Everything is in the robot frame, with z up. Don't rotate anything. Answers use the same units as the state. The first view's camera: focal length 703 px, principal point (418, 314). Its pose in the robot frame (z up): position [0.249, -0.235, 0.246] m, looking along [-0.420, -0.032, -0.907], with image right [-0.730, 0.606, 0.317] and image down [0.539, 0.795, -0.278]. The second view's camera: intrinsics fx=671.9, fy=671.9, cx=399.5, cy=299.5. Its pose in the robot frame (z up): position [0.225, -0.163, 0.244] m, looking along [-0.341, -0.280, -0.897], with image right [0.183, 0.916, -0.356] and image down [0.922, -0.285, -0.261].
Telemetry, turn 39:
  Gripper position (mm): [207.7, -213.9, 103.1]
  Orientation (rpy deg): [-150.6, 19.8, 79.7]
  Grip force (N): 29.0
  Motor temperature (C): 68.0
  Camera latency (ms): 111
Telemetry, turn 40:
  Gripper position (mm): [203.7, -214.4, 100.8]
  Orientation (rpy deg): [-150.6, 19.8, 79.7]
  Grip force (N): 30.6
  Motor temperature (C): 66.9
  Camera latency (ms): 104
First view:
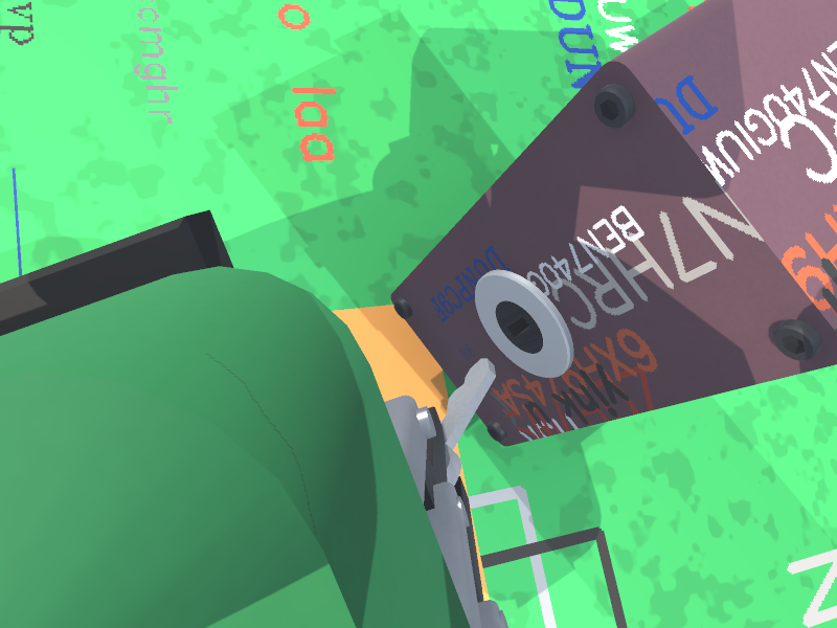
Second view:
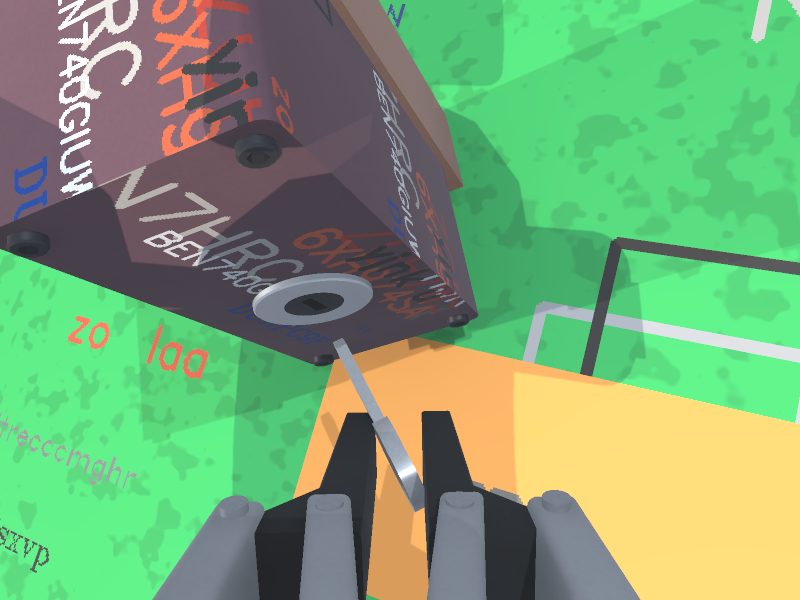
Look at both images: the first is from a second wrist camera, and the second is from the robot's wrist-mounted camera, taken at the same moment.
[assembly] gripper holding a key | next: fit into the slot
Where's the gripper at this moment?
[203.7, -214.4, 100.8]

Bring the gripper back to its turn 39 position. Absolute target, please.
[207.7, -213.9, 103.1]

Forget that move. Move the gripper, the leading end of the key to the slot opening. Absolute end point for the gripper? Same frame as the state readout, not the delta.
[195.3, -216.4, 106.5]
